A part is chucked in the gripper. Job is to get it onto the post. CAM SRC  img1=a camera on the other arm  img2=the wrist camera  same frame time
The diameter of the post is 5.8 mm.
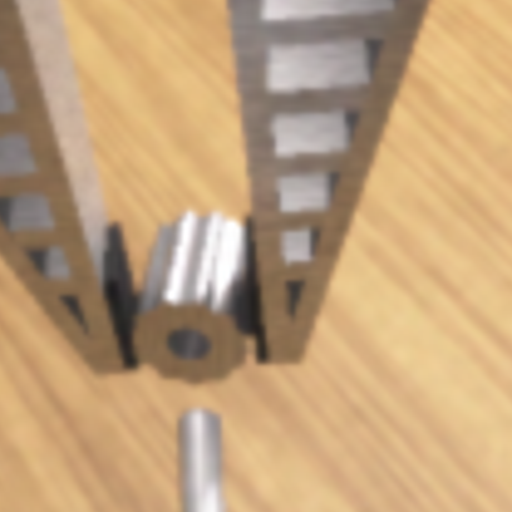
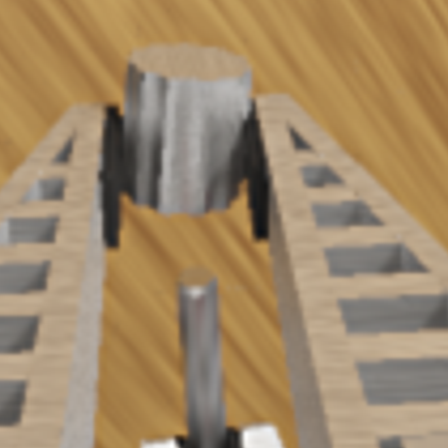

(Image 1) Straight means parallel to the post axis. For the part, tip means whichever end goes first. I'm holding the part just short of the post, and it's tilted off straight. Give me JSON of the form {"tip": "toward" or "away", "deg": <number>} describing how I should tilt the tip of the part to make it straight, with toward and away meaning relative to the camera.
{"tip": "away", "deg": 12}
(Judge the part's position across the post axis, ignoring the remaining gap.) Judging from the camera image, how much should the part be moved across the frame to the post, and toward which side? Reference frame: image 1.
1.2 mm toward the right
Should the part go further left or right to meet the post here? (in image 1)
right
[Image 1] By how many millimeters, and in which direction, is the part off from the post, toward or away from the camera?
2.6 mm away from the camera
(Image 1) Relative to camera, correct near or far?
Near
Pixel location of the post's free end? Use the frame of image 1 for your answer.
[199, 416]
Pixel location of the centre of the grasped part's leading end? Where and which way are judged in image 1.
[188, 344]
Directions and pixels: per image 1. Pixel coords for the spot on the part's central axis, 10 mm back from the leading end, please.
[198, 293]
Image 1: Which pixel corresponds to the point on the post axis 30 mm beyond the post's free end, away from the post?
[193, 228]
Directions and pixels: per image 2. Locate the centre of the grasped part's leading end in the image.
[179, 189]
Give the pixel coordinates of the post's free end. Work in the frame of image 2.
[196, 276]
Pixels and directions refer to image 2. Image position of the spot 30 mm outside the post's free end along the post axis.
[183, 86]
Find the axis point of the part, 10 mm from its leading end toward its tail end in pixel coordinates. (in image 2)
[185, 118]
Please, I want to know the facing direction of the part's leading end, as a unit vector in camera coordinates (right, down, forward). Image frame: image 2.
[-0.08, 0.98, 0.19]
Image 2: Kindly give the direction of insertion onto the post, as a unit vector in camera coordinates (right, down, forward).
[0.05, 0.91, 0.42]
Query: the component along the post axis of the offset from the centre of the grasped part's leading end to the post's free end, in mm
12.7
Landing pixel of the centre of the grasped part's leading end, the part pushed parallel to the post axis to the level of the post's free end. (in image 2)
[185, 265]
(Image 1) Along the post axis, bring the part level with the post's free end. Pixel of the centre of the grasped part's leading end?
[190, 426]
